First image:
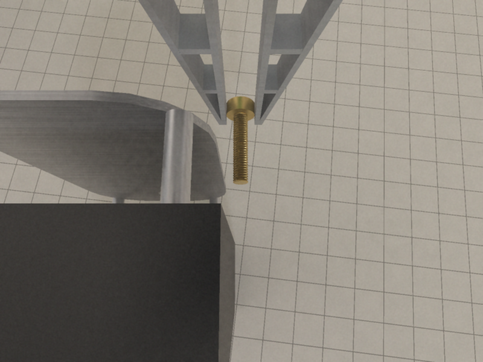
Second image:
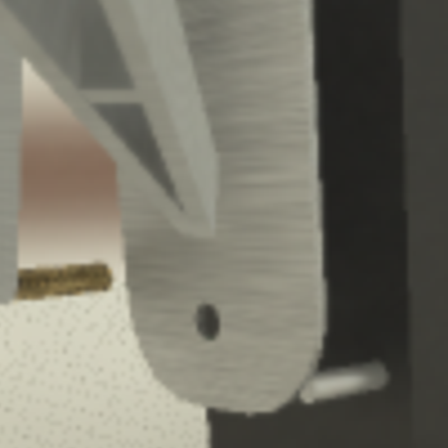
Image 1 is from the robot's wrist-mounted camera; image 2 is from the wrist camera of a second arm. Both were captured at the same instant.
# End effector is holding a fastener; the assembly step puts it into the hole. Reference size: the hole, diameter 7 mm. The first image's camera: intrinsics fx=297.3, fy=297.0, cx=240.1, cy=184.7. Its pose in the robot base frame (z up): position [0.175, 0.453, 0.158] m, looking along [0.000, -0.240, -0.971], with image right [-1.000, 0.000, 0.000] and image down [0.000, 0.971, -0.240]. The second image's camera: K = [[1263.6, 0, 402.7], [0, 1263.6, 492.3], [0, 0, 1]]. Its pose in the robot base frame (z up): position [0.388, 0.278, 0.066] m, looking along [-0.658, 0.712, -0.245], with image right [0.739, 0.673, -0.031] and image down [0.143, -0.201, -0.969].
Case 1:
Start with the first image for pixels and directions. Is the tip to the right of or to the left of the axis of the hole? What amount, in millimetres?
Right, 28.7 mm
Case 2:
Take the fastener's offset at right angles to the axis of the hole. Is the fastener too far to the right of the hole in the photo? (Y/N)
Y
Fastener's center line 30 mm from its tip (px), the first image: (240, 111)
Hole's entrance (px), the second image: (207, 321)
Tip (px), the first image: (240, 182)
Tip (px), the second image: (105, 277)
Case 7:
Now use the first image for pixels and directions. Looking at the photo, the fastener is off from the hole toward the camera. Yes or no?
Yes
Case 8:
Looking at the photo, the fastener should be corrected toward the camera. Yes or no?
No
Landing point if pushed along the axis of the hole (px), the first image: (240, 184)
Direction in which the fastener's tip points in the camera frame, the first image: [0.00, 0.97, -0.24]
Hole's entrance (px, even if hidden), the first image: (166, 189)
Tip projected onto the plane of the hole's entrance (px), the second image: (108, 276)
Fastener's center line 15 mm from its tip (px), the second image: (38, 283)
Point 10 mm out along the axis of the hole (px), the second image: (163, 327)
